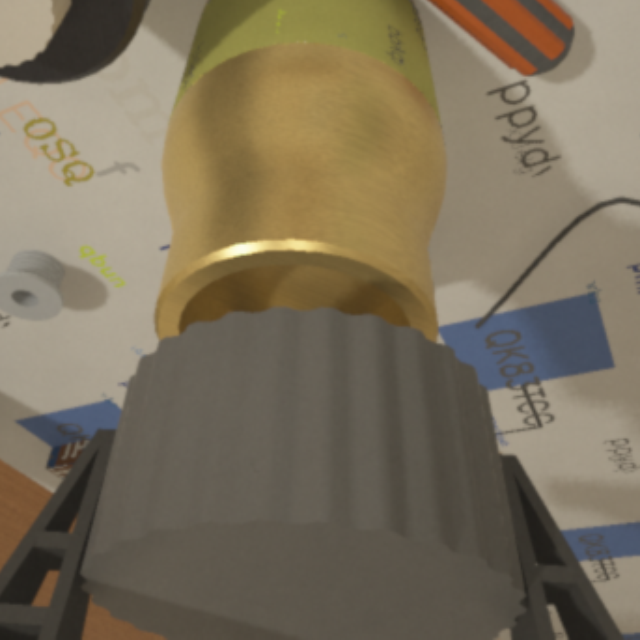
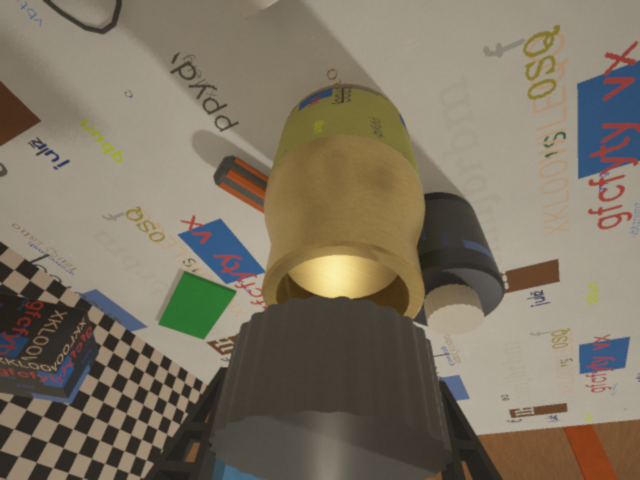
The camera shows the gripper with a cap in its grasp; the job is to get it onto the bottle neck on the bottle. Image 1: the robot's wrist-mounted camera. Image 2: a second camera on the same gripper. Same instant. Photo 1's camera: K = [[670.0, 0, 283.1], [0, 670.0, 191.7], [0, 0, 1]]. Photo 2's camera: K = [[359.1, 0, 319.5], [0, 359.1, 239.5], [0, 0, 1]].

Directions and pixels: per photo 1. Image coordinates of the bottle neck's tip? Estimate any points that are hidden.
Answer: [294, 341]
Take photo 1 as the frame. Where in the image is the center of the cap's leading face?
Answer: [306, 415]
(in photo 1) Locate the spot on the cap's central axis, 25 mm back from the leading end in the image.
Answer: [300, 581]
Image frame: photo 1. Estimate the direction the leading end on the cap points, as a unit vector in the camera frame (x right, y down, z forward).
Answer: [0.06, -0.68, 0.73]
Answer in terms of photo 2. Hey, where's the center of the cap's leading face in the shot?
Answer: [331, 355]
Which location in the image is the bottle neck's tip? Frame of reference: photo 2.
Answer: [341, 301]
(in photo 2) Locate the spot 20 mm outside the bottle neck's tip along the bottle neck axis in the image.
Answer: [341, 356]
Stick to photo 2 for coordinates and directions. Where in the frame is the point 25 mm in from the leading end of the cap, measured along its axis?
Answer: [328, 445]
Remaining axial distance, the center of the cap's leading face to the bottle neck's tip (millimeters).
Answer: 17.5 mm
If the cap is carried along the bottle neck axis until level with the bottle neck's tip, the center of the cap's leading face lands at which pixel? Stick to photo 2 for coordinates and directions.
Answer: [333, 309]
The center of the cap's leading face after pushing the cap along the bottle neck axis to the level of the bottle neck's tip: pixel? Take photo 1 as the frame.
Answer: [309, 328]
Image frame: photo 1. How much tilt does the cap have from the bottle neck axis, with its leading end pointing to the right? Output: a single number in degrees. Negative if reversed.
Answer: 0.0
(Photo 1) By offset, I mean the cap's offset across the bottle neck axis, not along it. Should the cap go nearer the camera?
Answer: No
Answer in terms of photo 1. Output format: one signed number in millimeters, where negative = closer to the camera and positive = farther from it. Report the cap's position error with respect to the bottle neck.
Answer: -4.2
